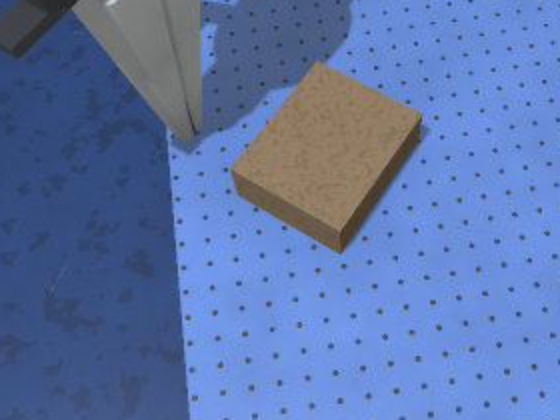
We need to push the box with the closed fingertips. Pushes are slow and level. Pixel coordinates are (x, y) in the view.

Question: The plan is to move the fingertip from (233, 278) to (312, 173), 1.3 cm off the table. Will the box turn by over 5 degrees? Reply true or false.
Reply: false
